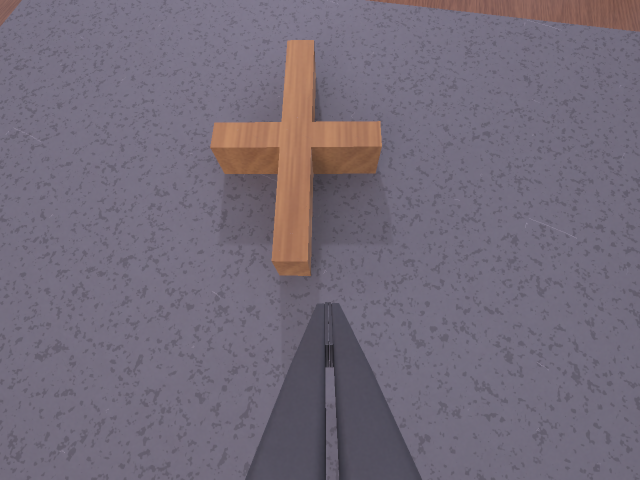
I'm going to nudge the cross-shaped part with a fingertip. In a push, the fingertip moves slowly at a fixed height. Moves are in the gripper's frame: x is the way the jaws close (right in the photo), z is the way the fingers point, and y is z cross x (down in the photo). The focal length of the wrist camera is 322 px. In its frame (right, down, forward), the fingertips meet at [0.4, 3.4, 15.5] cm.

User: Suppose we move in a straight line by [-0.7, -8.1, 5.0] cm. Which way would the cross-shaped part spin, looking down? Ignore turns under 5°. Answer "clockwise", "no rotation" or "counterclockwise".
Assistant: no rotation
